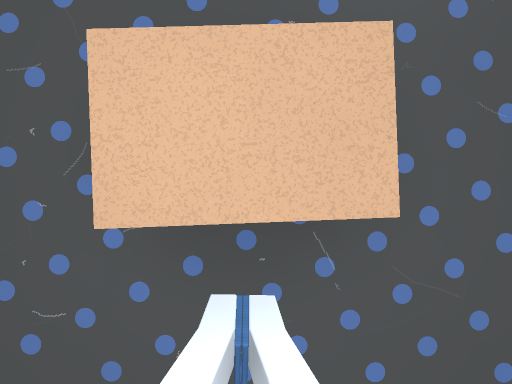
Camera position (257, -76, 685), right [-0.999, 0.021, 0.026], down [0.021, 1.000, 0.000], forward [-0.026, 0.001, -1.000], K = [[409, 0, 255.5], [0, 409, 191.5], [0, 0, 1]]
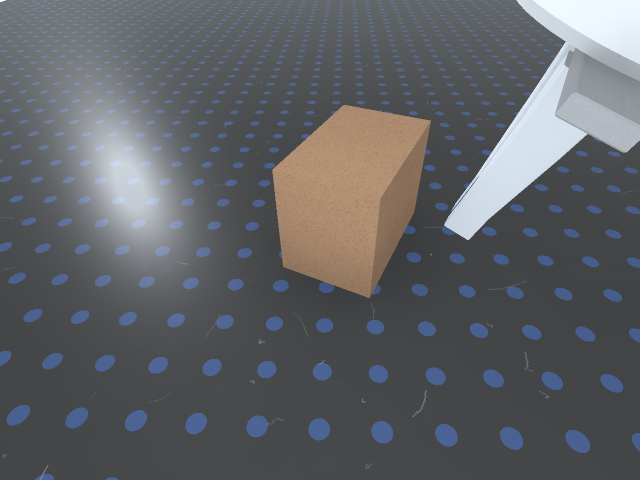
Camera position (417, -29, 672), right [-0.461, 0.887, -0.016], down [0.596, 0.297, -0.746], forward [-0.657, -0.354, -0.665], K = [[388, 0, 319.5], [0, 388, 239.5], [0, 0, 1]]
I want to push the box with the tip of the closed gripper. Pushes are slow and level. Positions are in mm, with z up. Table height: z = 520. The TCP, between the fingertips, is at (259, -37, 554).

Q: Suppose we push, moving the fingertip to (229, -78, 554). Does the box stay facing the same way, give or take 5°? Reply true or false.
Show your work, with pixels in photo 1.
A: The push goes from (242, 312) to (331, 182).
In photo 1, it goes mostly up.
The center of mass is at (244, 139).
The push's line passes right of the center of mass.
Pushing up, right of the center of mass, turns it counterclockwise.
Answer: false
